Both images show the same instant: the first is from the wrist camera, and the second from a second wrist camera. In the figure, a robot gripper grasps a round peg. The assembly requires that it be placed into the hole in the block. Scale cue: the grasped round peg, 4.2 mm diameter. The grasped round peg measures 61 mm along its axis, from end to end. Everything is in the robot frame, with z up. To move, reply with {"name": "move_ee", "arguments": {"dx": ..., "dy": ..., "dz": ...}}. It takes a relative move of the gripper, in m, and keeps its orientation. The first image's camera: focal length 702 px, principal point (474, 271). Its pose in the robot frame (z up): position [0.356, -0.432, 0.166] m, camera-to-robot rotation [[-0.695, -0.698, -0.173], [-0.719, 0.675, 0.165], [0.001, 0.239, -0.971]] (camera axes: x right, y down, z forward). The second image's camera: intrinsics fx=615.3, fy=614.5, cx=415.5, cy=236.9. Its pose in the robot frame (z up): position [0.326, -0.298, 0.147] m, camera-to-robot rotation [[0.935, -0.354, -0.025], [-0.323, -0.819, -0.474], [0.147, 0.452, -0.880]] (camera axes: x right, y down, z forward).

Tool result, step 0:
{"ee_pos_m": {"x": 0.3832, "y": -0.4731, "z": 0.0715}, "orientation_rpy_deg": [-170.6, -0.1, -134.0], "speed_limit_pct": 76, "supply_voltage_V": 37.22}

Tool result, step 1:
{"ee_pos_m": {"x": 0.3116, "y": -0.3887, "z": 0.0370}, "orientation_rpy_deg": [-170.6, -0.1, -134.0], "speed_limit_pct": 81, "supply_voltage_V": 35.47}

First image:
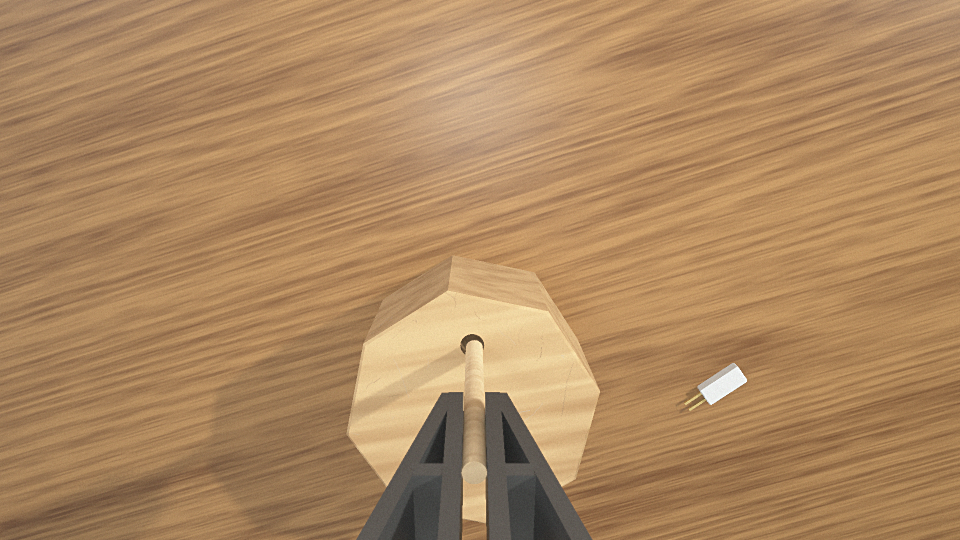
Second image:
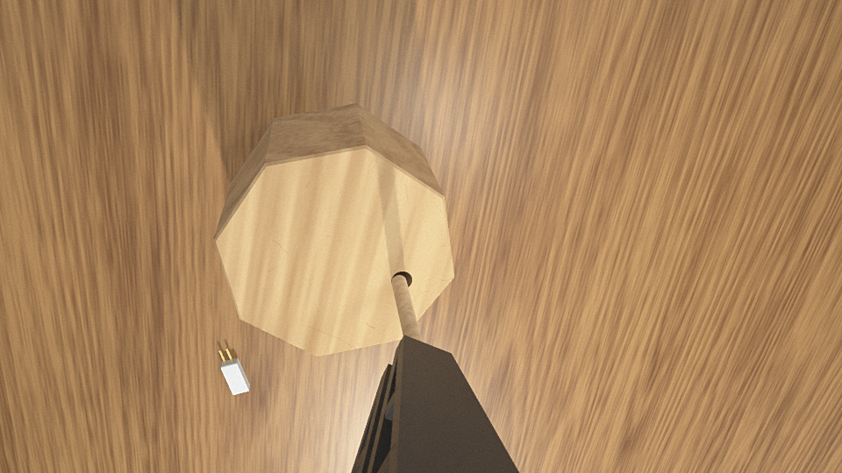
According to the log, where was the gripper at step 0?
{"x": 0.3832, "y": -0.4731, "z": 0.0715}

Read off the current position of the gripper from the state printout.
{"x": 0.3116, "y": -0.3887, "z": 0.0370}

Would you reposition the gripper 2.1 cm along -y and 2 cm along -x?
{"name": "move_ee", "arguments": {"dx": -0.0200, "dy": -0.0210, "dz": 0.0000}}

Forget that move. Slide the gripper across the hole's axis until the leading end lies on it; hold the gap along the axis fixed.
{"name": "move_ee", "arguments": {"dx": 0.0009, "dy": -0.0001, "dz": 0.0000}}
